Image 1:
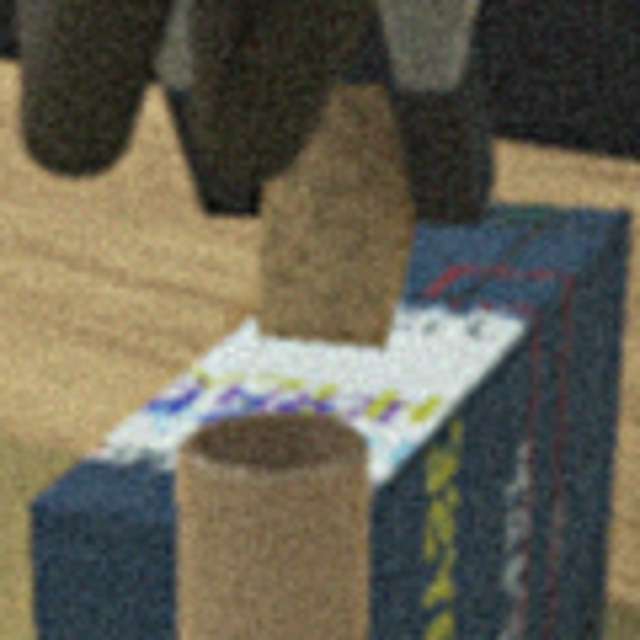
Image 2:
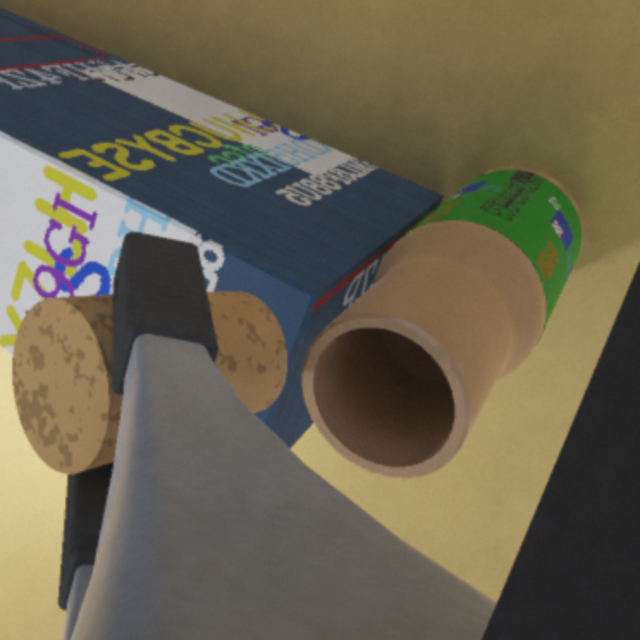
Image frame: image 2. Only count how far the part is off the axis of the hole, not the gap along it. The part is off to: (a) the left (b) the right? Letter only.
a

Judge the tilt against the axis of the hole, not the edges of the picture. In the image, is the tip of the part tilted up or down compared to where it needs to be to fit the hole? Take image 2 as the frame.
down

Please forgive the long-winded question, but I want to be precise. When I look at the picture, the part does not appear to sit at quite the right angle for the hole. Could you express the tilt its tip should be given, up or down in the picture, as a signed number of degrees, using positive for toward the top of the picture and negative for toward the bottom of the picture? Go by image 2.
+7°

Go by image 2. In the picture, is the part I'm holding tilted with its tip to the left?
No

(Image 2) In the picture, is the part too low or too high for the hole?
It's too high in the picture.

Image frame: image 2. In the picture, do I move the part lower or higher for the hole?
Move it lower in the picture.

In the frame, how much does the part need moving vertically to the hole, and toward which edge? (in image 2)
4.1 mm, toward the bottom edge
